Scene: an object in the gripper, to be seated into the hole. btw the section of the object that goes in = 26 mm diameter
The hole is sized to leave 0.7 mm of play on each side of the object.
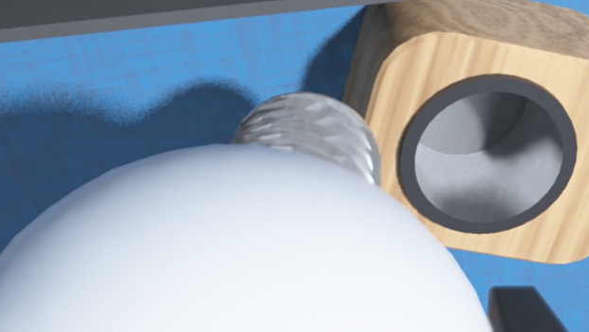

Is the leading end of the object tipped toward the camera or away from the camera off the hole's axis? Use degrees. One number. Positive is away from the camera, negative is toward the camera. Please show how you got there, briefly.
Leading end at [306, 158]
30 mm back along its center line: [276, 261]
If it were straight, that would be at [308, 268]
The difference has a component of 12.5 px toward the camera
At about 6.13 px/mm, that's 12.5 / 6.13 = 2.0 mm
Its back end leans asin(2.0 / 30) = 4° that way, so its leading end points away from the camera
So: 4

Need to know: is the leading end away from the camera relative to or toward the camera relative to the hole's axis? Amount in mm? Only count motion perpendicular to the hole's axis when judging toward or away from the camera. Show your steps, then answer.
Leading end at [306, 158], hole at [489, 159]
Gap along the axis ≈ 9.4 mm
Pushed straight in, it lands at [305, 132]
Its miss has a component of 66.8 px toward the camera
Scale that way ≈ 4.84 px/mm
Offset = 66.8 / 4.84 = 13.8 mm
So: toward, 13.8 mm

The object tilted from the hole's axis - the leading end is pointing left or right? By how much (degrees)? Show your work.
Leading end at [306, 158]
30 mm back along its center line: [276, 261]
If it were straight, that would be at [308, 268]
The difference has a component of 29.5 px left
At about 7.34 px/mm, that's 29.5 / 7.34 = 4.0 mm
Its back end leans asin(4.0 / 30) = 8° that way, so its leading end points right
So: right, 8 deg

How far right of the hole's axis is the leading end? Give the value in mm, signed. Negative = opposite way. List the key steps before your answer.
Leading end at [306, 158], hole at [489, 159]
Gap along the axis ≈ 9.4 mm
Pushed straight in, it lands at [305, 132]
Its miss has a component of 172.8 px left
Scale that way ≈ 5.54 px/mm
Offset = 172.8 / 5.54 = 31.2 mm
So: -31.2
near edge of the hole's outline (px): [477, 93]
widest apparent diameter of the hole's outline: 150 px
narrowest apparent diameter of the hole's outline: 127 px
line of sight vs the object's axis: 29 deg
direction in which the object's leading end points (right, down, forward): [0.08, -0.37, 0.92]
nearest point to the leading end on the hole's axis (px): [500, 186]
